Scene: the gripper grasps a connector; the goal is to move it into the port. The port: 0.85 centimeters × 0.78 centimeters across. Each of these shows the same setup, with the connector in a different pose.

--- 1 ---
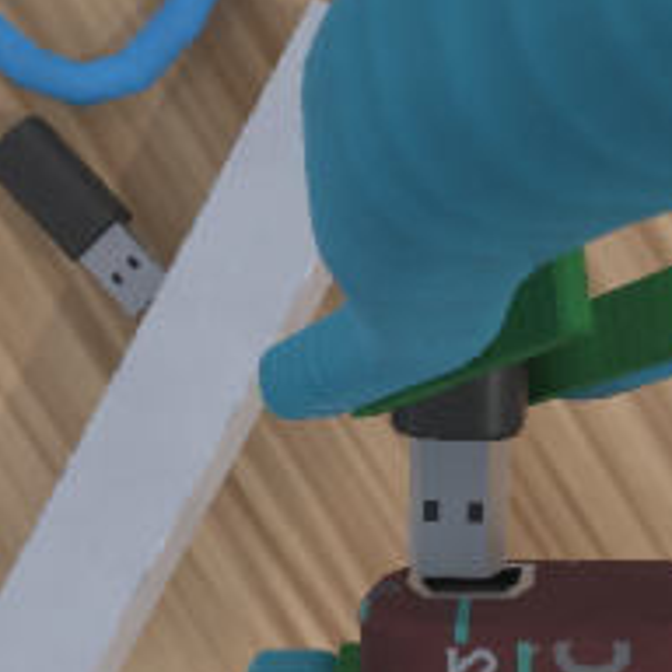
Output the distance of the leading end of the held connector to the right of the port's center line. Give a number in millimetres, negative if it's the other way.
-1.2
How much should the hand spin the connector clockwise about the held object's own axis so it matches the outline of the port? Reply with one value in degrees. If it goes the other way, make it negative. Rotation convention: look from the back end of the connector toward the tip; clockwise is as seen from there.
-3
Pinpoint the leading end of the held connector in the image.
x=456, y=567
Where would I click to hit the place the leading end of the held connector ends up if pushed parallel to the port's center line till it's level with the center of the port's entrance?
x=456, y=588
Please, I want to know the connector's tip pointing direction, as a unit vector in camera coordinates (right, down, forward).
[-0.03, 0.96, 0.26]

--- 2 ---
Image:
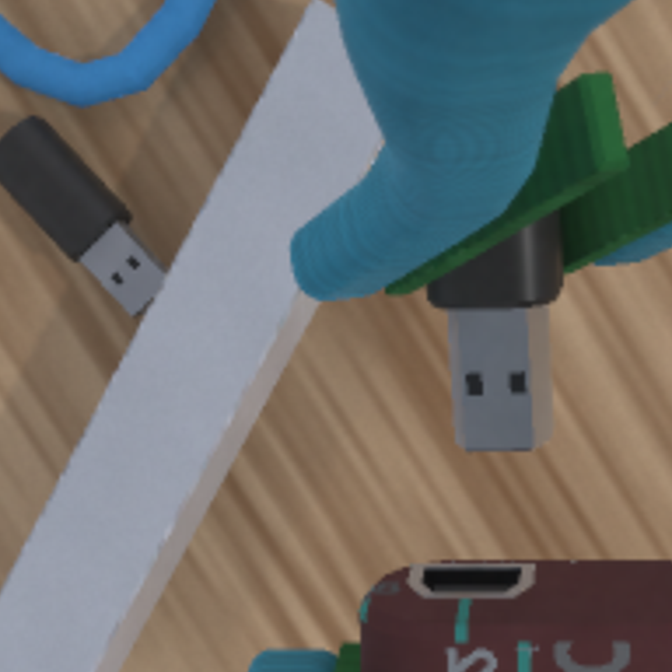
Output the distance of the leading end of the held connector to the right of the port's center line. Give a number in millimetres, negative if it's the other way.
2.9
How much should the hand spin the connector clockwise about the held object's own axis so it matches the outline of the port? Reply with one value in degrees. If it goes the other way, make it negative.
-4
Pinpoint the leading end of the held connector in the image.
x=503, y=441
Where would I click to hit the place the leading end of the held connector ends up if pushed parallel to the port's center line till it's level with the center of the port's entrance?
x=504, y=584
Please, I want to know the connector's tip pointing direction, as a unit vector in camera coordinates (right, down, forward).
[0.05, 0.96, 0.29]

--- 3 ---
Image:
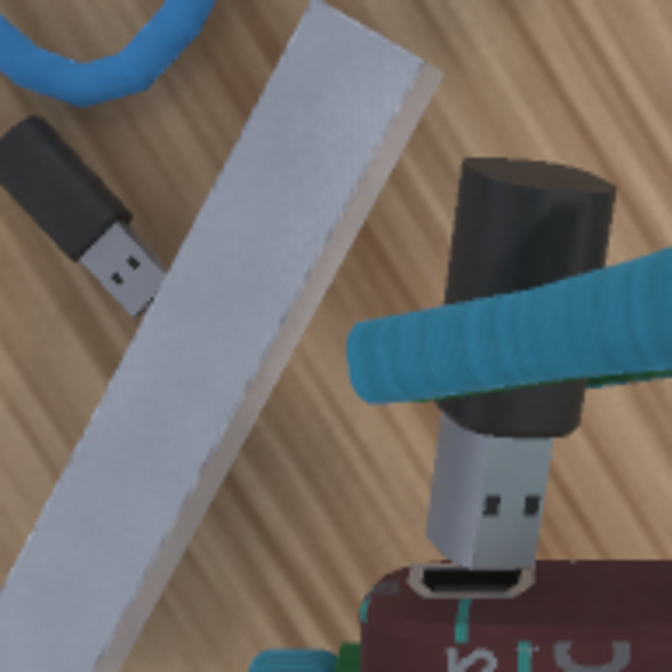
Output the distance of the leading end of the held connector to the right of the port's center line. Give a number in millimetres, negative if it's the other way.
1.2
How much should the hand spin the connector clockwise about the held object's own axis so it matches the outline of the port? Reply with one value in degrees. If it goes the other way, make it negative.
25
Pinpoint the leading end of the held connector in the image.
x=485, y=554
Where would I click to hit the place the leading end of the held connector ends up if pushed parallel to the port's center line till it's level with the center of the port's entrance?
x=485, y=596
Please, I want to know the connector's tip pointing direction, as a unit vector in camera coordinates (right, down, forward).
[-0.14, 0.93, 0.35]

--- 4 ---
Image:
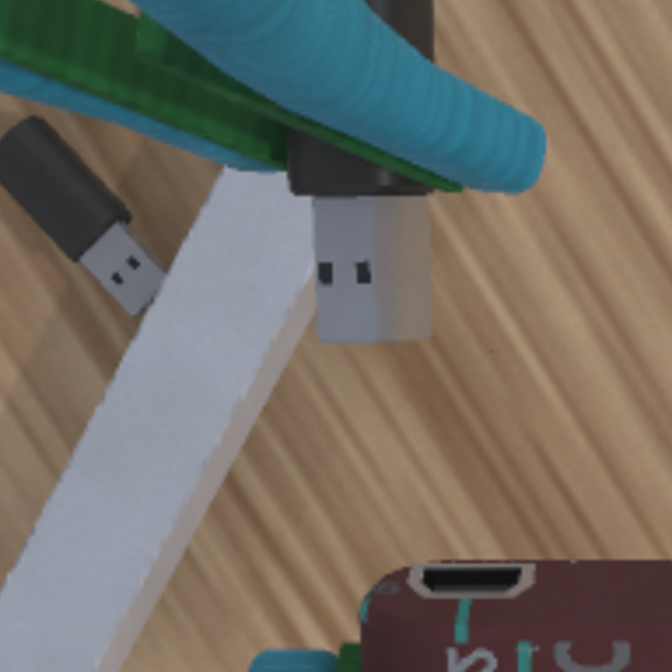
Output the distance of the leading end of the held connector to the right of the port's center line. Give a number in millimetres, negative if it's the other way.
-8.1
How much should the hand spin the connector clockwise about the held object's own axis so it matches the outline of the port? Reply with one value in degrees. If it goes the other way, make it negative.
-25
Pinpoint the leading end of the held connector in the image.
x=369, y=340
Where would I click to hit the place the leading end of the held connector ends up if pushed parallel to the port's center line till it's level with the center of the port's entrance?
x=376, y=577
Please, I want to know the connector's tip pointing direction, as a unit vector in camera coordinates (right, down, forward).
[0.02, 0.99, 0.16]

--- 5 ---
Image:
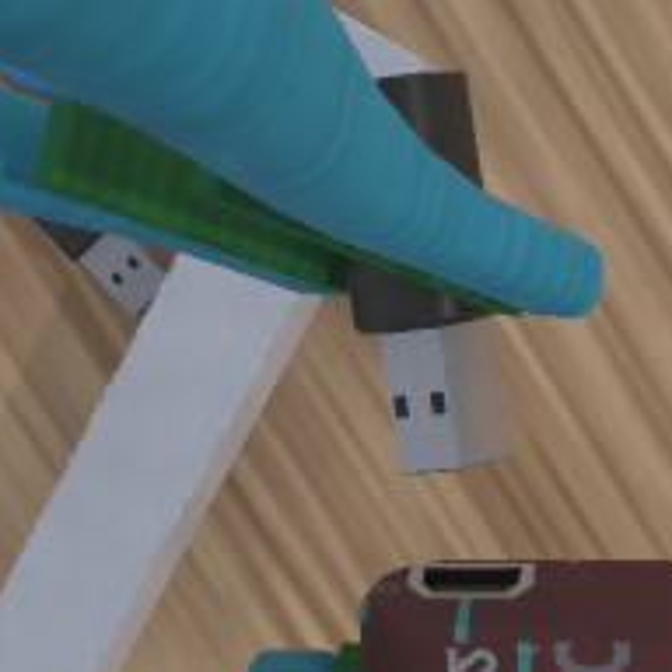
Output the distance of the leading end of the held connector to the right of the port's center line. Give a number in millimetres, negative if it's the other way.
-1.5
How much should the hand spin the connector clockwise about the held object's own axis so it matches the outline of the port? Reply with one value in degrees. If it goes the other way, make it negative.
-25
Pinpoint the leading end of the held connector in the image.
x=451, y=465
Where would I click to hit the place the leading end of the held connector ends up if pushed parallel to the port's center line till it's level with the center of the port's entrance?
x=453, y=582
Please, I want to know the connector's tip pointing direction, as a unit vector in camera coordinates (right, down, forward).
[0.14, 0.97, 0.18]
